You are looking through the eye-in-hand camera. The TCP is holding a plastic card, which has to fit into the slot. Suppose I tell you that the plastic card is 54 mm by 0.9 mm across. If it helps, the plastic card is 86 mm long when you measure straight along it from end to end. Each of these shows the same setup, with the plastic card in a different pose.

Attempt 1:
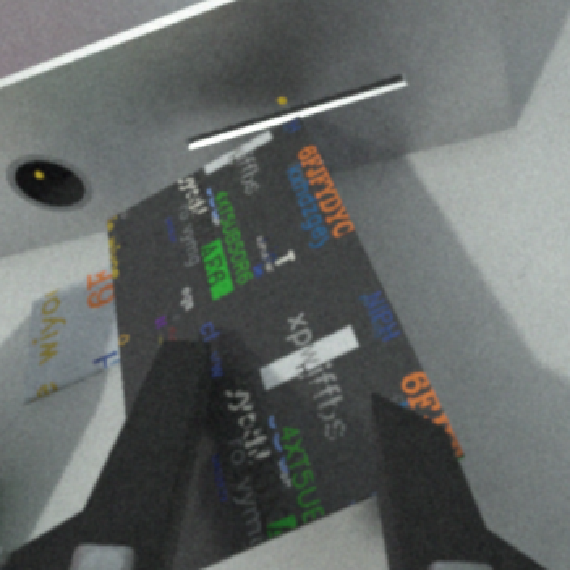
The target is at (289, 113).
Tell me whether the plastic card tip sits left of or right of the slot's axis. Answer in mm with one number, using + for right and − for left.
-20
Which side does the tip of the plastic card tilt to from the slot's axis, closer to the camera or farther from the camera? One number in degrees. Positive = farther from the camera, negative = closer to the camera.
9
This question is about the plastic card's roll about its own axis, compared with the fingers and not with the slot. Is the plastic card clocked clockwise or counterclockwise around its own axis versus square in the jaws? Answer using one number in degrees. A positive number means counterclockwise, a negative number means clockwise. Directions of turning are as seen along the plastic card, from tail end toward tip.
25
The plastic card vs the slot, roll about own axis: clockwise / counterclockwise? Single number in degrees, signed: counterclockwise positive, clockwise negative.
2
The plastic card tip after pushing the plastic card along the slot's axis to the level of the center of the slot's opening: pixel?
(205, 137)
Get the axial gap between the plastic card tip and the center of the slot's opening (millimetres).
11 mm

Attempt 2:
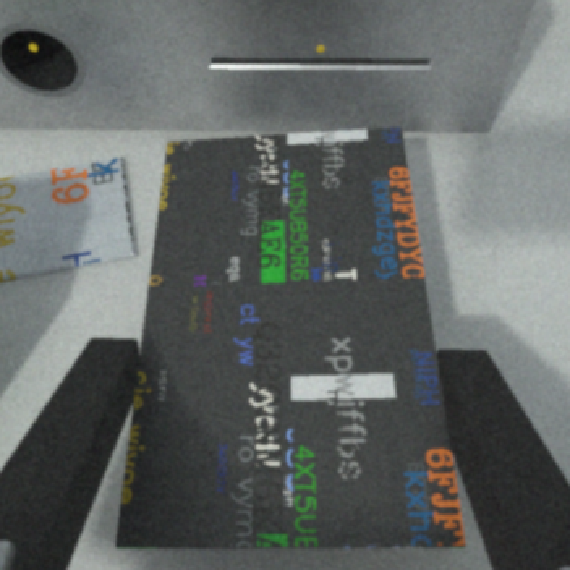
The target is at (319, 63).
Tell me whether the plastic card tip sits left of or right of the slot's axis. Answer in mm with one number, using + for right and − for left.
-9
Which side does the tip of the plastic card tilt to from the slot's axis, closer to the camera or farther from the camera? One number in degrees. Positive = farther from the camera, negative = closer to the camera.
-2
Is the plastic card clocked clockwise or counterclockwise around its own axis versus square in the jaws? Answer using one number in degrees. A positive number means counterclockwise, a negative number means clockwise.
5
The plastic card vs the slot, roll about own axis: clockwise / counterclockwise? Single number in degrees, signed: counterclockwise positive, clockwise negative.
5
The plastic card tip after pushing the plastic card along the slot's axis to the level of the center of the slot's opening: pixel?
(283, 64)
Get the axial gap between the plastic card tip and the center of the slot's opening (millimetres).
25 mm

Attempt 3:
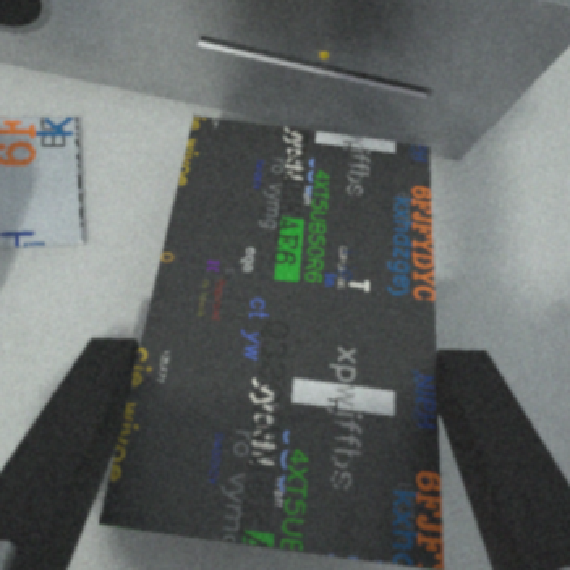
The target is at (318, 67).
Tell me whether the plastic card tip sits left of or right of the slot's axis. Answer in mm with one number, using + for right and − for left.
-1
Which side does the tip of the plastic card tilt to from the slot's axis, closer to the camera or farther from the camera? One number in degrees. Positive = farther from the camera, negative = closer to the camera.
6
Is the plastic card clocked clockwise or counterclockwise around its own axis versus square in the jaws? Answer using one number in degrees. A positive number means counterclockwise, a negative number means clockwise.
-5
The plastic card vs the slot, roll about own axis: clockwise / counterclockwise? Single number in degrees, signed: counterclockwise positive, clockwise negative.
10
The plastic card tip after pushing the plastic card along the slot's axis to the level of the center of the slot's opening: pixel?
(314, 81)
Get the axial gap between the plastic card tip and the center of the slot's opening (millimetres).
15 mm

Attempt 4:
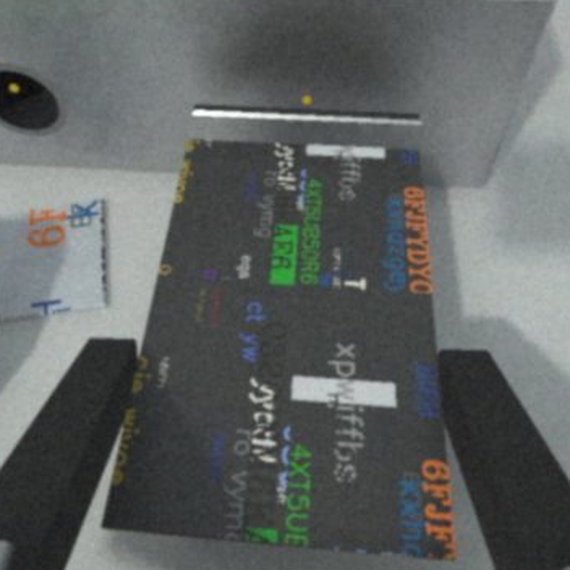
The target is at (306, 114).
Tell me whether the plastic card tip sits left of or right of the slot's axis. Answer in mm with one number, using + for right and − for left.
0
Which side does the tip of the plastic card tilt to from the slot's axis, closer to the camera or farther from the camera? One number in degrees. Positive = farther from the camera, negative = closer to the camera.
0
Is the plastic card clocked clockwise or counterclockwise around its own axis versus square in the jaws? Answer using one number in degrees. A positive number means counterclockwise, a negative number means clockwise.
0
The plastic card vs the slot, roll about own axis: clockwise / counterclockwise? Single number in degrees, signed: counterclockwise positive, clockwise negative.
0
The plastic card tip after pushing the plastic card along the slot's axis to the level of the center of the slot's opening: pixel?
(304, 114)
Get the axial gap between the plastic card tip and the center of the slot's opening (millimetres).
11 mm

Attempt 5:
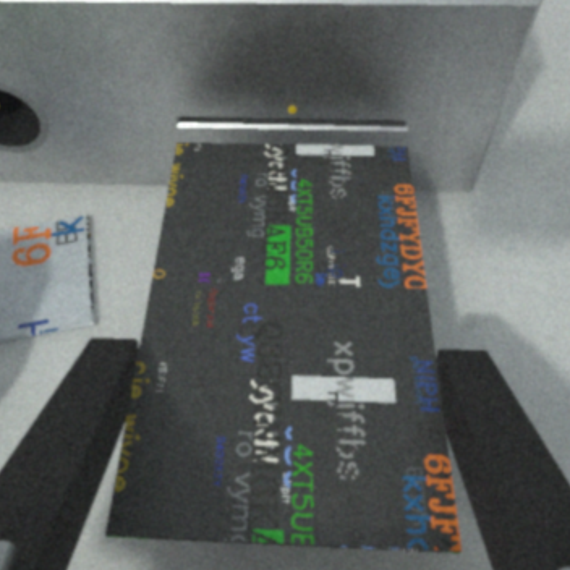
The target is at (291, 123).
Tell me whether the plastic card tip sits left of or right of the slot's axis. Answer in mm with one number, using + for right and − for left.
0
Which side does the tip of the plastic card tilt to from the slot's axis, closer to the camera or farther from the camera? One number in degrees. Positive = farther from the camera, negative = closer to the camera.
0
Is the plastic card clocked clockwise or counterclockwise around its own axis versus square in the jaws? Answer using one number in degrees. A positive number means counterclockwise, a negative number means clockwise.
0
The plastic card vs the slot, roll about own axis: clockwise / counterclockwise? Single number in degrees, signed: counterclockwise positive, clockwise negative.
0
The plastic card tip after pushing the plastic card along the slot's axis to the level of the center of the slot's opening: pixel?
(291, 123)
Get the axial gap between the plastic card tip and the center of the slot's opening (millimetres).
7 mm

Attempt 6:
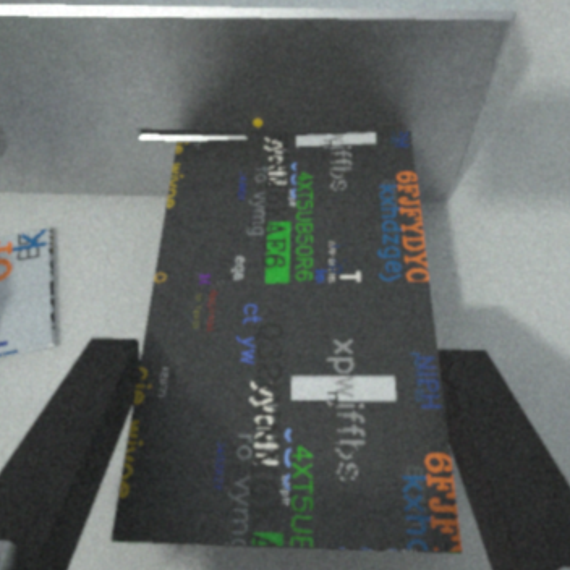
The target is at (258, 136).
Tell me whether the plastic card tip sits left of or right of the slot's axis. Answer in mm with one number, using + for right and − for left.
8
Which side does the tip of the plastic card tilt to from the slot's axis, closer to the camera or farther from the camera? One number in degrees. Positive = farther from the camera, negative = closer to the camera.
0
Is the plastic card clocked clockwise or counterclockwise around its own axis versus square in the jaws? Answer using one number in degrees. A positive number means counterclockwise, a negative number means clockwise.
5
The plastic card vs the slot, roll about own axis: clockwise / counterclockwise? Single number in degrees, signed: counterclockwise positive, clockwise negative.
5
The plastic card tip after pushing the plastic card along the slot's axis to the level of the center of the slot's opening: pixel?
(291, 136)
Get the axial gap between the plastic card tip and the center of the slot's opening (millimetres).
0 mm

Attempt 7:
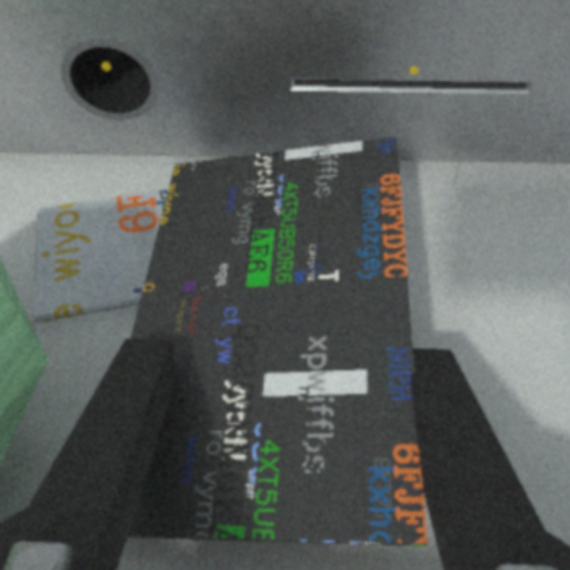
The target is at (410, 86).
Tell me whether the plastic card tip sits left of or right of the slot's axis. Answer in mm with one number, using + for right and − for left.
-31
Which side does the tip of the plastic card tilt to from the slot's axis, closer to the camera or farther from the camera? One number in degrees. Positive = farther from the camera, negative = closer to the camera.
0
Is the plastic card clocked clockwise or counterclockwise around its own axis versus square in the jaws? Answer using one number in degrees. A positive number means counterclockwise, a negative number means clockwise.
13
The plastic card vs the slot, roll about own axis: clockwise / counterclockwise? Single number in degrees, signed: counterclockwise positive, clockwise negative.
13
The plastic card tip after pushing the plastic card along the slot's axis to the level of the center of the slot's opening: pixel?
(282, 117)
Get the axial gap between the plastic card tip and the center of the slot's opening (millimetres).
13 mm
